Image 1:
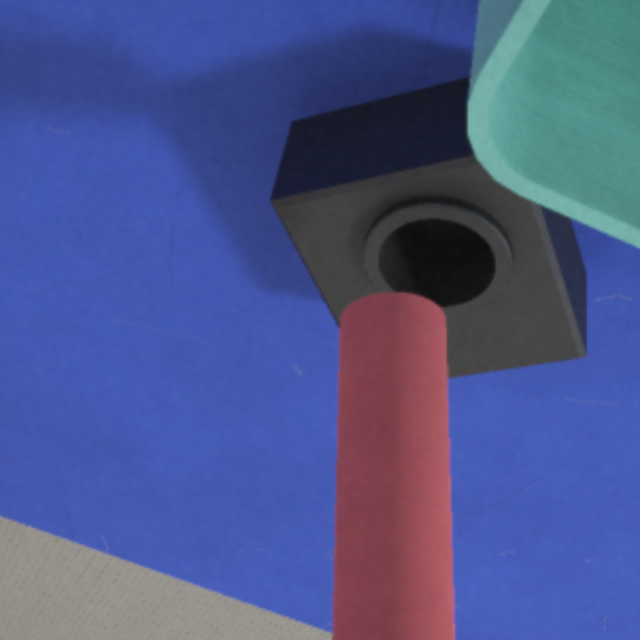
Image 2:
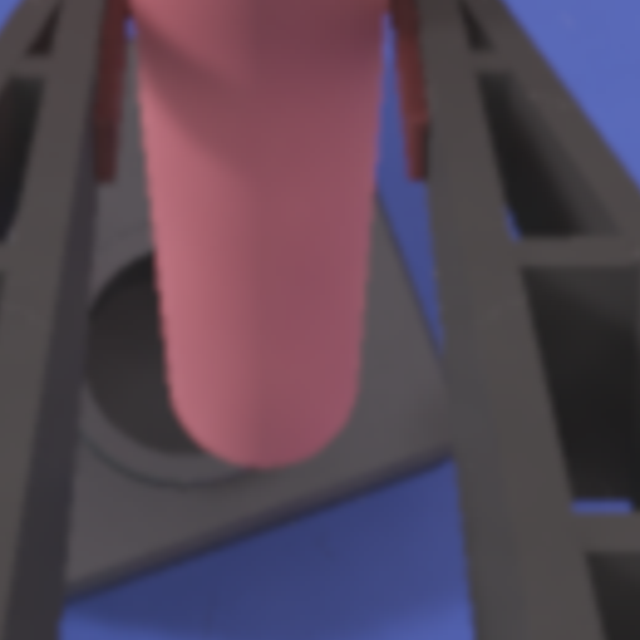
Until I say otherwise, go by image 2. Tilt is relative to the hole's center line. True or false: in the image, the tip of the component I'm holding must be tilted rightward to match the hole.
False
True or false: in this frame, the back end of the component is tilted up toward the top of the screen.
True
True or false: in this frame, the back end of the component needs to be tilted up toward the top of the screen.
False
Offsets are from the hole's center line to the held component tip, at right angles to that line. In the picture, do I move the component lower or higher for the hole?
Move it higher in the picture.
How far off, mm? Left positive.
-5.8 mm
